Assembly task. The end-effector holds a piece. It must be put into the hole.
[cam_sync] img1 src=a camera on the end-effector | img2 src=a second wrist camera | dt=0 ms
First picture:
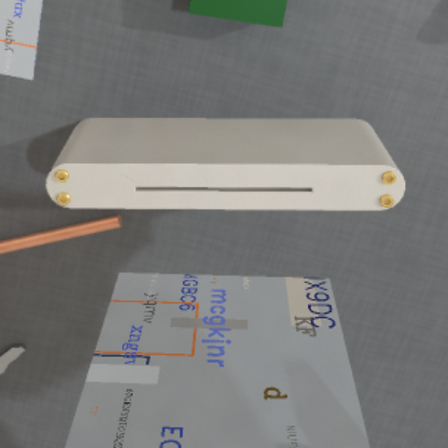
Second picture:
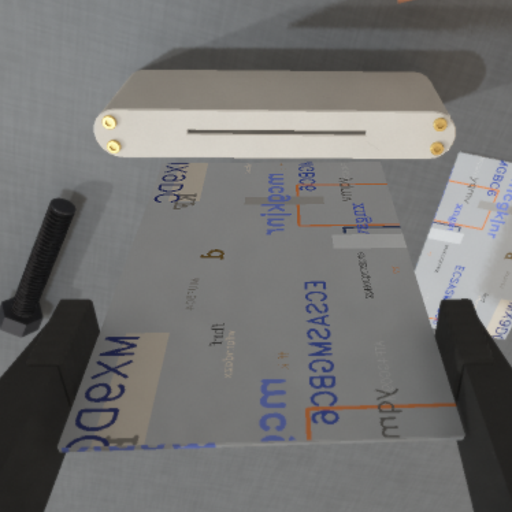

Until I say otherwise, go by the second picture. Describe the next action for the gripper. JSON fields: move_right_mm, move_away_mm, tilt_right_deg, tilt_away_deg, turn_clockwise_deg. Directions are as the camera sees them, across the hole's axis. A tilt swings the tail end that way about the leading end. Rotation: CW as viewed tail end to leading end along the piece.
{"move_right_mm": 0.5, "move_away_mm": 6.3, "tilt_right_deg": -2, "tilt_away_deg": -1, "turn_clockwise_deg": 0}
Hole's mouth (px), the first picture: [223, 189]
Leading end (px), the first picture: [223, 276]
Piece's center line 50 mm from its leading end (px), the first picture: [217, 429]
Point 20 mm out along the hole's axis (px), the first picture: [224, 222]
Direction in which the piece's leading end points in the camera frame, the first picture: [0.06, -0.30, 0.95]
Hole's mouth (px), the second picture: [277, 132]
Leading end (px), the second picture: [272, 163]
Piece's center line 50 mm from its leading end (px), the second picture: [269, 283]
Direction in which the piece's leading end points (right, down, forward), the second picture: [-0.05, -0.58, 0.82]
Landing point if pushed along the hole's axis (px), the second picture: [277, 112]
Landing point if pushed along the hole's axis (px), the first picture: [222, 208]
